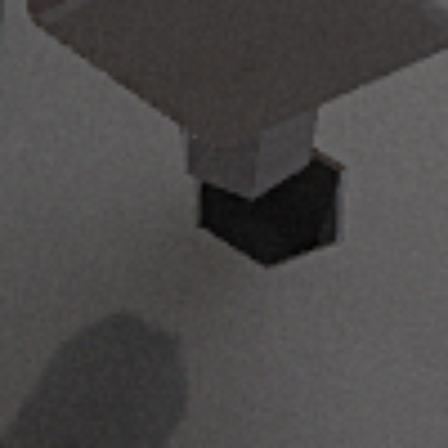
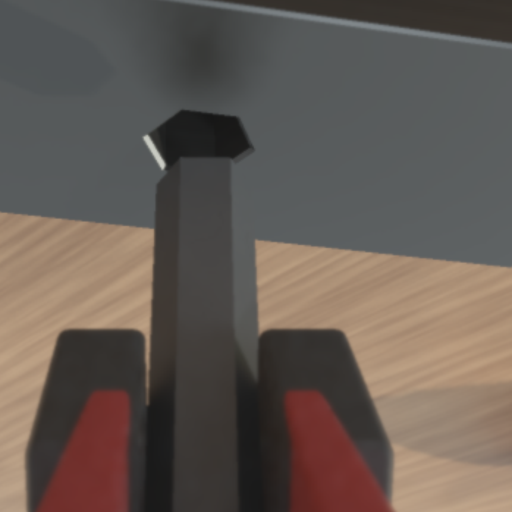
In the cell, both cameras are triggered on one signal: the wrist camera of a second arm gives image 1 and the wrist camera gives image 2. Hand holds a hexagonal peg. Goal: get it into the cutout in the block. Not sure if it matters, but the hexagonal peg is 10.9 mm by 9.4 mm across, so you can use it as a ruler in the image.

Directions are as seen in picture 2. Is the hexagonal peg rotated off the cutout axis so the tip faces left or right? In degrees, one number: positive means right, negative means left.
+1

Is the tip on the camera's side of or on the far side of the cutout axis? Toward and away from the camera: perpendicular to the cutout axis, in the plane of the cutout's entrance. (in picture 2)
Camera's side

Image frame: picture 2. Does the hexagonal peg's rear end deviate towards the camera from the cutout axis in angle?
Yes

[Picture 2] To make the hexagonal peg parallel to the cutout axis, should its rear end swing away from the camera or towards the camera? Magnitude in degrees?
Away, 4 deg

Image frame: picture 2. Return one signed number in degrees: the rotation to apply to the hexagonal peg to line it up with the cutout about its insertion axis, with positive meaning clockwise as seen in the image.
11

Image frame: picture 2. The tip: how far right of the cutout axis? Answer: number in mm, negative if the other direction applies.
+0.5

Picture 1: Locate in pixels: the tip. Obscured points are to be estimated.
(242, 141)

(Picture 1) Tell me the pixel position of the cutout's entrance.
(270, 196)

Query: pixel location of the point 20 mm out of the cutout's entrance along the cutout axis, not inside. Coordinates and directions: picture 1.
(308, 57)

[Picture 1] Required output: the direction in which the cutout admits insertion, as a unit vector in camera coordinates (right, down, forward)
[0.02, 0.47, 0.88]

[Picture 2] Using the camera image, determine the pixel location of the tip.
(204, 182)

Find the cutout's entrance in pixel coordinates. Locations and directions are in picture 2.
(199, 144)

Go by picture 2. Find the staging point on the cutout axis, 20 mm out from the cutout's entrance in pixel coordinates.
(201, 290)

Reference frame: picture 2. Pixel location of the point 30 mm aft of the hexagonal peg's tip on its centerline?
(204, 429)

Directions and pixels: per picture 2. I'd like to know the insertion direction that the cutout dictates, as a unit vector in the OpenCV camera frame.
[0.01, -0.79, 0.62]

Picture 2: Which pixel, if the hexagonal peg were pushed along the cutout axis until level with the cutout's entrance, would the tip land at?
(203, 127)

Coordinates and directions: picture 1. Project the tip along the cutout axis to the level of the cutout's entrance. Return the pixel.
(229, 193)

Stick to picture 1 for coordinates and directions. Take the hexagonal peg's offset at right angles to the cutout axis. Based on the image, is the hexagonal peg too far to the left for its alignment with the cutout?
Yes

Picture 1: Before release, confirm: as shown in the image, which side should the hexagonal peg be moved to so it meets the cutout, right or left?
Right
